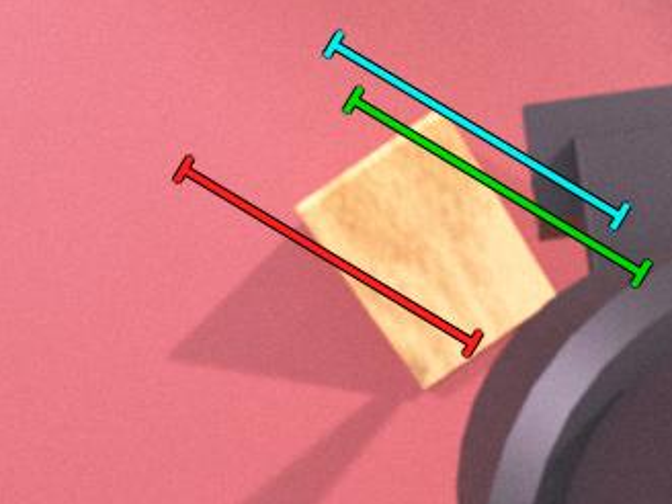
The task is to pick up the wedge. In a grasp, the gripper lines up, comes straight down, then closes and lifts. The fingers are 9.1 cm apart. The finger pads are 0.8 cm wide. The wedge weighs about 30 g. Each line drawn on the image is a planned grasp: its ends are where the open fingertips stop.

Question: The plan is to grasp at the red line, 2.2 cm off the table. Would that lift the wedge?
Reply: No.
